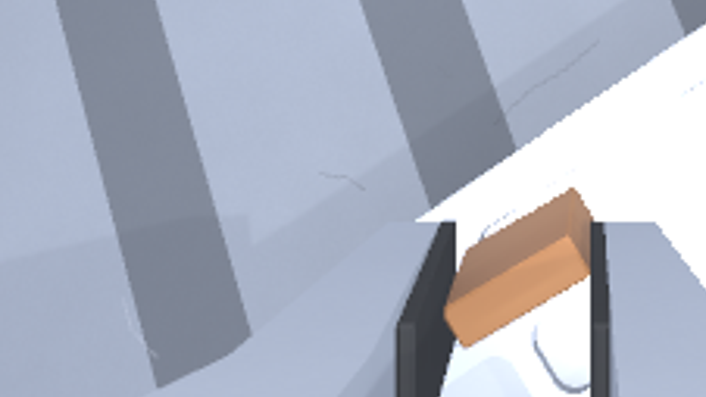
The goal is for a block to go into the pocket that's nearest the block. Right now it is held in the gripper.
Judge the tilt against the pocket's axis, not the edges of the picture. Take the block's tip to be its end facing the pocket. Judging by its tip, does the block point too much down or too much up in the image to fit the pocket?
up
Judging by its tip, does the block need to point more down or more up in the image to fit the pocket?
down
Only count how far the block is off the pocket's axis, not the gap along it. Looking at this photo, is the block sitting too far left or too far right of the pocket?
It's sitting too far left.
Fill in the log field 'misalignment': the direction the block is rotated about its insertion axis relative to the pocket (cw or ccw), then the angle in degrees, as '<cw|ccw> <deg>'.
cw 3.1
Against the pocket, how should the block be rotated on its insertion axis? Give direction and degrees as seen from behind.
Anticlockwise 3.1°
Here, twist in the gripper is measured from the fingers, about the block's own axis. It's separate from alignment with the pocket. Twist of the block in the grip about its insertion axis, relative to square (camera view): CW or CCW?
CCW
